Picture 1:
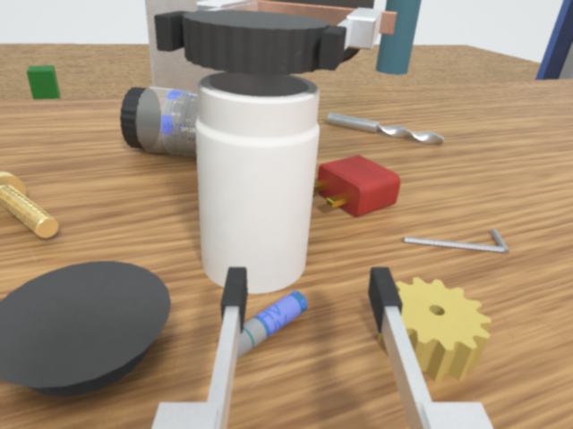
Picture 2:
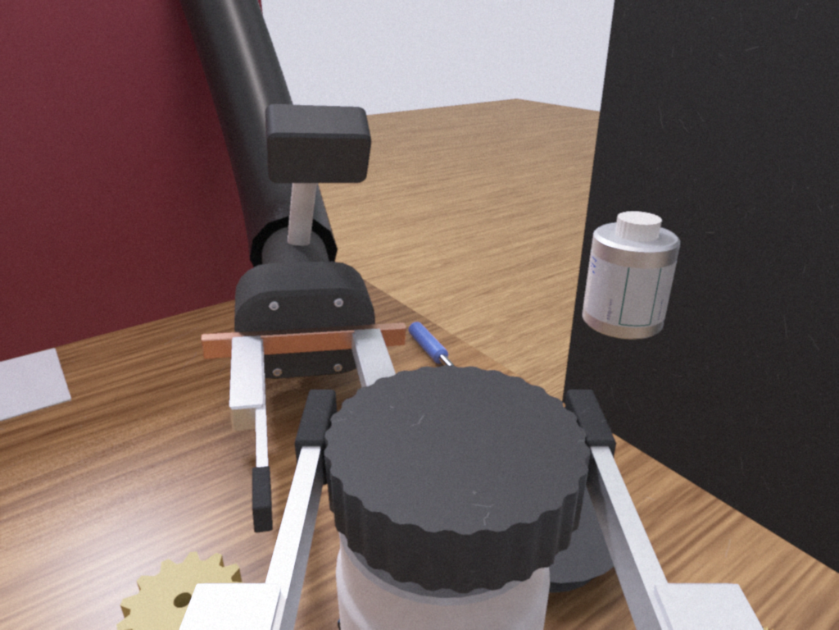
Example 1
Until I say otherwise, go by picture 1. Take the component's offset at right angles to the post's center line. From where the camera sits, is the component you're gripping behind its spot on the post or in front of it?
Behind
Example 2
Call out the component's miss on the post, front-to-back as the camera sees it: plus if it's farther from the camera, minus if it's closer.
+2.6 mm
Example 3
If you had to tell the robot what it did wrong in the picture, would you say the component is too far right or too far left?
I'd say it's too far left.
